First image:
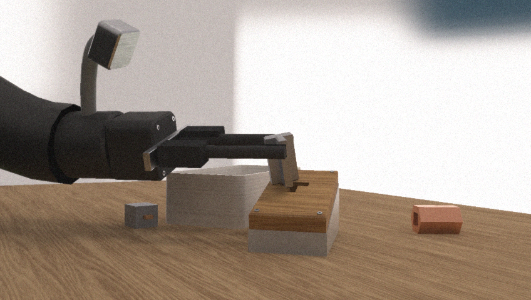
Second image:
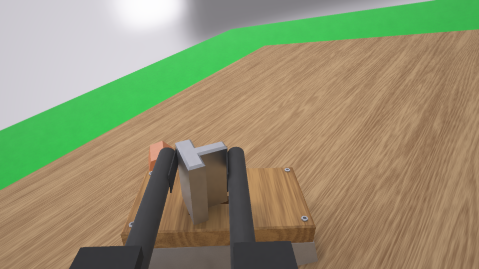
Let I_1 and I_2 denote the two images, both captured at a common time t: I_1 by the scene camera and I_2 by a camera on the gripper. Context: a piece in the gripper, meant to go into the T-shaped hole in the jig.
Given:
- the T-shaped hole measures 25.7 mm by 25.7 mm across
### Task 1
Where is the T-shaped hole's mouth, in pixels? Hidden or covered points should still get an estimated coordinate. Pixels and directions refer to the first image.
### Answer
x=293, y=186
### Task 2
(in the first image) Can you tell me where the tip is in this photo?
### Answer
x=286, y=184
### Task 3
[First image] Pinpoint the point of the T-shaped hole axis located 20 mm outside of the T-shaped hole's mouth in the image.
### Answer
x=292, y=165
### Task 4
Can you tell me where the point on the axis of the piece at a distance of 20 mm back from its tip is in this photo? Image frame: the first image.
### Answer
x=283, y=163
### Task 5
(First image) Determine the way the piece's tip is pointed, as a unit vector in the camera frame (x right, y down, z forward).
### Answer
[0.15, 0.96, 0.26]
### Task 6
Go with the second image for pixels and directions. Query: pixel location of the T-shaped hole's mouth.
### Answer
x=210, y=200
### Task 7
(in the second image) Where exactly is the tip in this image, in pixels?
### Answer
x=207, y=204
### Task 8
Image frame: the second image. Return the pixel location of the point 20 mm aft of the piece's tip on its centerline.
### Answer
x=205, y=181
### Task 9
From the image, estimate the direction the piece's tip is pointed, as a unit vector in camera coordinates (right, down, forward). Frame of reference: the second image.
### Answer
[-0.03, 0.83, 0.56]
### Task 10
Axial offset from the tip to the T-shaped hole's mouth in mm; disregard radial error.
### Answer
1.9 mm
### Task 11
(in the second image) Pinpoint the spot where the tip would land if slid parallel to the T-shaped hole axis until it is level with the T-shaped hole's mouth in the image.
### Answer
x=207, y=206
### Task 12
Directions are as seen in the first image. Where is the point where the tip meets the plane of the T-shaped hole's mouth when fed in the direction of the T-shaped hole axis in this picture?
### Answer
x=286, y=186
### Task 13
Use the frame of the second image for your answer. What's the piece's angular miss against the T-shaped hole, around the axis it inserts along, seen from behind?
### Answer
22 degrees counterclockwise
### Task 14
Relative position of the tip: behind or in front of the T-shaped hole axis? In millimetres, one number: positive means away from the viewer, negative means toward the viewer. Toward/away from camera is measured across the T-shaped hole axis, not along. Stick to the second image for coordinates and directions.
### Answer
-6.0
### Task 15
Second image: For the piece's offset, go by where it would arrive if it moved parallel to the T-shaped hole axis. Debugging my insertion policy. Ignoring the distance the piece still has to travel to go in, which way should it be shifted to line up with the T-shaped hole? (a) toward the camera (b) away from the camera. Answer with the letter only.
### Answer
b
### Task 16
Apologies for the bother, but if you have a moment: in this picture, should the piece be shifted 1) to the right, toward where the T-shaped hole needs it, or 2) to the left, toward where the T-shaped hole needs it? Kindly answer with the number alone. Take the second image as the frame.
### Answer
1
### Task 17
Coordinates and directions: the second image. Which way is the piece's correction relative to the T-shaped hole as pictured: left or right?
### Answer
Right
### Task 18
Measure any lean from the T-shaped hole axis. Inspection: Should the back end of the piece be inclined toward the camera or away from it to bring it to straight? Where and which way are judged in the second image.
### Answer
The back end should be inclined 6° away from the camera.
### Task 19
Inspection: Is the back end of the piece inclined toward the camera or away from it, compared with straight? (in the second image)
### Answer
The back end is inclined 6° toward the camera.
